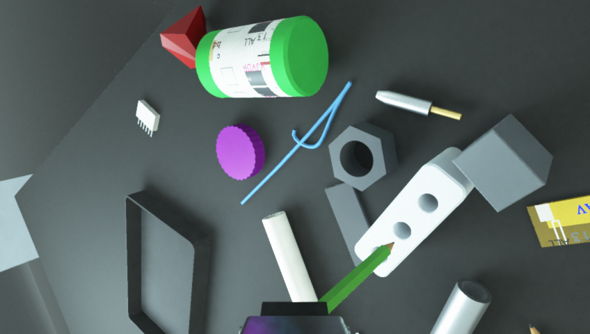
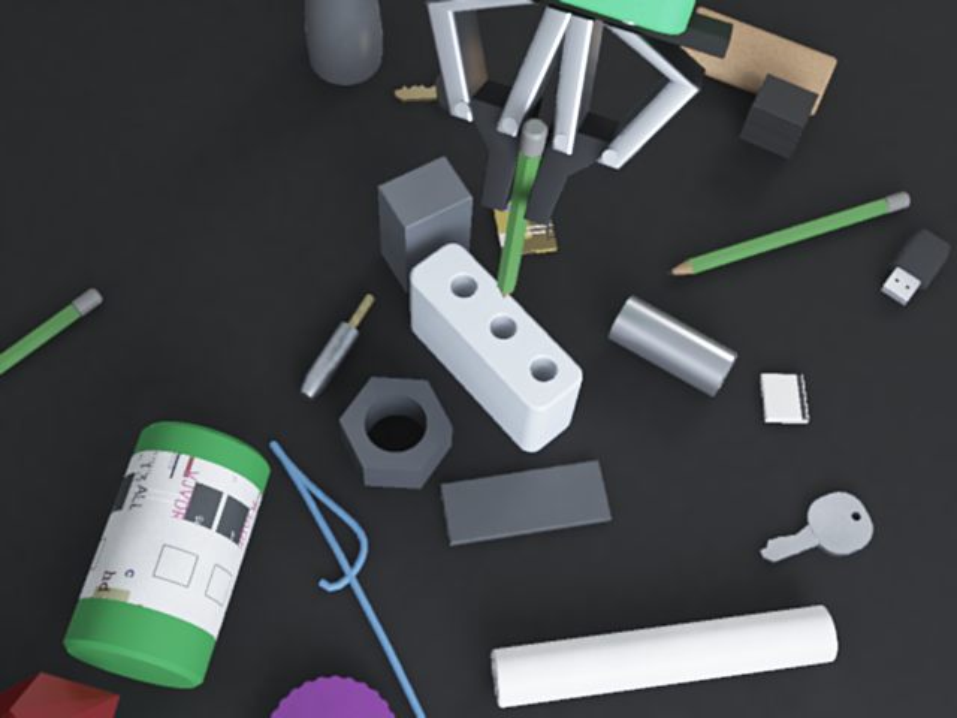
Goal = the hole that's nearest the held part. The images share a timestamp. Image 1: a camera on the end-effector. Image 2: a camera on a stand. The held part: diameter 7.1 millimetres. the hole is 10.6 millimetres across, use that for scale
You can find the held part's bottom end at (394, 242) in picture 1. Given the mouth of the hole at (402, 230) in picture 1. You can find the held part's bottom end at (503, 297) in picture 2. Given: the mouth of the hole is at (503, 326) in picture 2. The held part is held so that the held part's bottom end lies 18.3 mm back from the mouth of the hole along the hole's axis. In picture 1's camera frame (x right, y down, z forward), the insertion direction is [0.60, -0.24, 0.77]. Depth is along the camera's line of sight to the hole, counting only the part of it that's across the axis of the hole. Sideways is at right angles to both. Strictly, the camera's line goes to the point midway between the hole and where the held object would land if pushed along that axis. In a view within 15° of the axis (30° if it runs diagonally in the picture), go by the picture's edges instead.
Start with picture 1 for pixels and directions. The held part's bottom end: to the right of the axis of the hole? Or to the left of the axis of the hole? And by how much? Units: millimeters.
1.3 mm right
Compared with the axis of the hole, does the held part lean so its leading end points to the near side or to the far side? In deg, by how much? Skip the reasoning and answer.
4 degrees to the near side
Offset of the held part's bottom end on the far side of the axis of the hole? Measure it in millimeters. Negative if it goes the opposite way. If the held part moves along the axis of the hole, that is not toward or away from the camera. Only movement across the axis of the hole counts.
-2.8
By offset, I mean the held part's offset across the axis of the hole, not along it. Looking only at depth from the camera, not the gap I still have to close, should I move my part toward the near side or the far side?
Toward the far side.
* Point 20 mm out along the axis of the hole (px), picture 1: (387, 244)
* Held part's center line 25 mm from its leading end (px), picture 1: (370, 263)
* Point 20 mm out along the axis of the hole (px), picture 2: (506, 302)
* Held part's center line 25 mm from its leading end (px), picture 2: (509, 268)
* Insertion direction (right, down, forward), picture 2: [-0.04, 0.43, 0.90]
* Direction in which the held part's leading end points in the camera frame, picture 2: [-0.06, 0.37, 0.93]
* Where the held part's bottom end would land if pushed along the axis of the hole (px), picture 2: (500, 319)
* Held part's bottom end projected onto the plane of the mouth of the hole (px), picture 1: (406, 229)
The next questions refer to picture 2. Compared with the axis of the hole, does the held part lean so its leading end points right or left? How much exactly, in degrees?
1 degree left
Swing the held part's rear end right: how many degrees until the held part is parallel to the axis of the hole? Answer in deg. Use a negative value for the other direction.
-1
